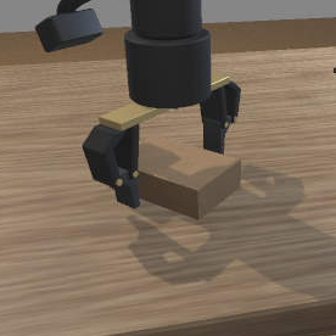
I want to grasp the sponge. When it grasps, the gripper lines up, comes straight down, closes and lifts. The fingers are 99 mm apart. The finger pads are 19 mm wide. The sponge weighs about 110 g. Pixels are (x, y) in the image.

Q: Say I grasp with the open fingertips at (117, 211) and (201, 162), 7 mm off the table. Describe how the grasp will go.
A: It's held firmly, and lifts cleanly.
